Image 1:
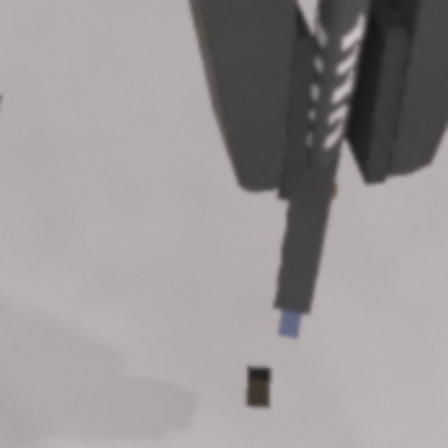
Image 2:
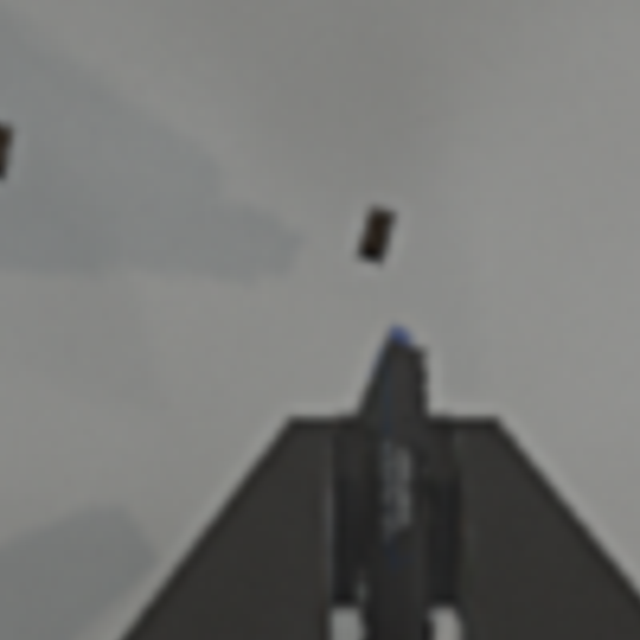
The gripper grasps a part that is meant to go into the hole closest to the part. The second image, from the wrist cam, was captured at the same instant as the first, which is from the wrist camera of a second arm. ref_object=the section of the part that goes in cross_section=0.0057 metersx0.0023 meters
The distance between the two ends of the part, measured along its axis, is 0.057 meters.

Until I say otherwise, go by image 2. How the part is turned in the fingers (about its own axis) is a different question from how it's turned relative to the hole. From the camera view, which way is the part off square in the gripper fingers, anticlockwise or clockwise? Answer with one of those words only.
clockwise

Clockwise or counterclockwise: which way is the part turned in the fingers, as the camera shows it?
clockwise

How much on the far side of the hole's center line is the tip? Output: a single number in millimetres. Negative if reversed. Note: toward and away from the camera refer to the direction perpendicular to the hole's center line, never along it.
4.3

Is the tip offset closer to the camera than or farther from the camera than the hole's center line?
farther

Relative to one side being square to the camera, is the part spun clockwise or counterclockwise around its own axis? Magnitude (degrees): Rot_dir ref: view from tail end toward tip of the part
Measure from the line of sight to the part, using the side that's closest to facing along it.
Hard to tell from this view: probably between 43.0 deg clockwise and 12.0 deg clockwise. I'd look again from closer, or from another side.

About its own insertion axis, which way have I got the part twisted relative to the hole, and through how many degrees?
Clockwise, through 8.1 degrees.

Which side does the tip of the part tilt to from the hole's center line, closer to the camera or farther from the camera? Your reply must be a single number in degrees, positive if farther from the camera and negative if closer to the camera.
0.0
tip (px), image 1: x=291, y=318
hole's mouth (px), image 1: x=258, y=386
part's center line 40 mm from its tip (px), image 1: x=341, y=16
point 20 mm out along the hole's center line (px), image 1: x=273, y=282
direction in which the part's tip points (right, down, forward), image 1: [-0.02, 0.49, 0.87]
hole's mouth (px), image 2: x=376, y=235
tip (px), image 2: x=390, y=350
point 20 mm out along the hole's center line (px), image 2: x=377, y=319
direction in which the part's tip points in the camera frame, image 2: [0.00, -0.51, 0.86]
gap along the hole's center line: 18.4 mm
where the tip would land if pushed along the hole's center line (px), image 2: x=389, y=271
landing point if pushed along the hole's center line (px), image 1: x=276, y=412
